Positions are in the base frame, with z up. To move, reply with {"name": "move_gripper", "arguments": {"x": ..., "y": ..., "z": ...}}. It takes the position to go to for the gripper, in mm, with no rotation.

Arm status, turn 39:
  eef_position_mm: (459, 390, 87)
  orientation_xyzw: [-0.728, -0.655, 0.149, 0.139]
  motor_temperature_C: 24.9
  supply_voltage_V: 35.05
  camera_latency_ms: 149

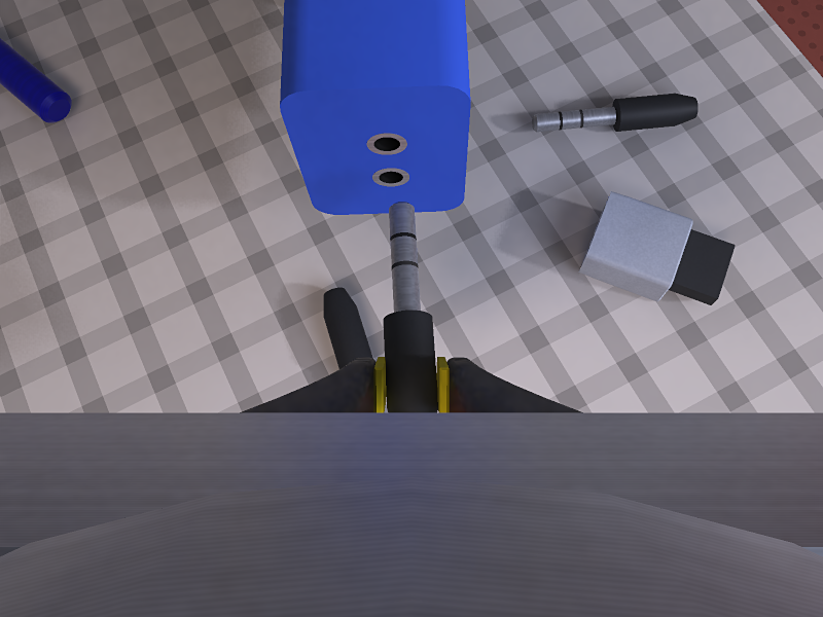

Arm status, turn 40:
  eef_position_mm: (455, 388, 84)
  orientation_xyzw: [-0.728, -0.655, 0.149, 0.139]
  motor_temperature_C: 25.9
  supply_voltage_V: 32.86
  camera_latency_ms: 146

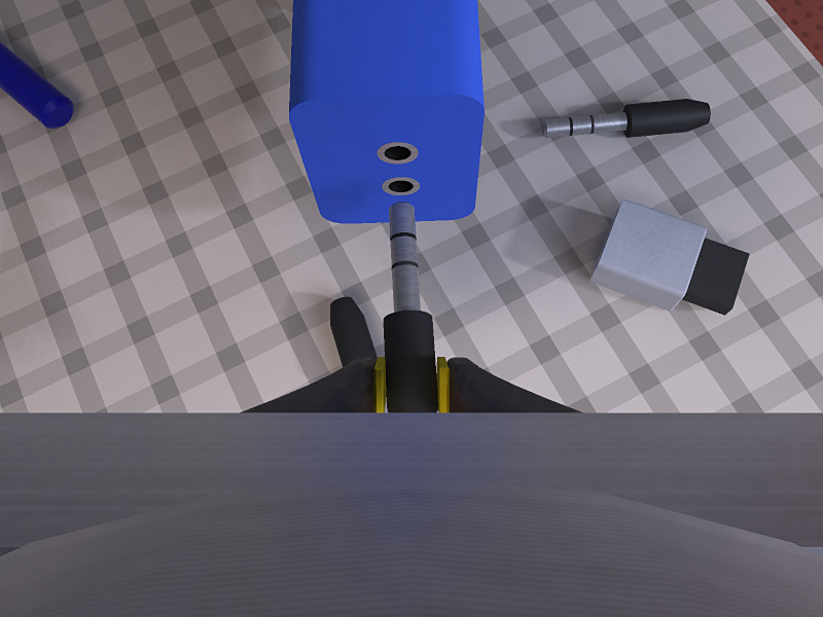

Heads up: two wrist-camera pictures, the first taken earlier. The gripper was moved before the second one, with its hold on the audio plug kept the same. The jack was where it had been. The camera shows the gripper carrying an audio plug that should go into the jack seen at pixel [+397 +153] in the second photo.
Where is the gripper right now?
(455, 388, 84)

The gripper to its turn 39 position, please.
{"name": "move_gripper", "arguments": {"x": 459, "y": 390, "z": 87}}
